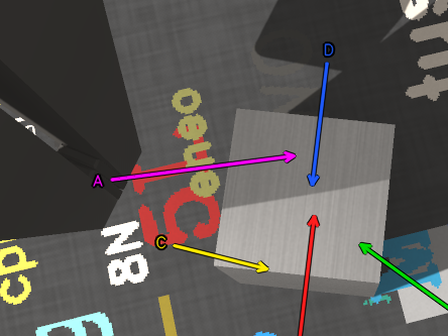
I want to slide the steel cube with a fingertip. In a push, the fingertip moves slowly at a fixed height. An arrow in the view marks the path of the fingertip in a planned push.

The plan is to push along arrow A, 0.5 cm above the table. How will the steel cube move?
It slides, and turns clockwise by about 25° (seen from above).

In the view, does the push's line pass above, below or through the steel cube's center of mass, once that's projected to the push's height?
Above it

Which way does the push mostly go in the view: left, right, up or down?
right

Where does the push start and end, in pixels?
From (112, 179) to (293, 155)
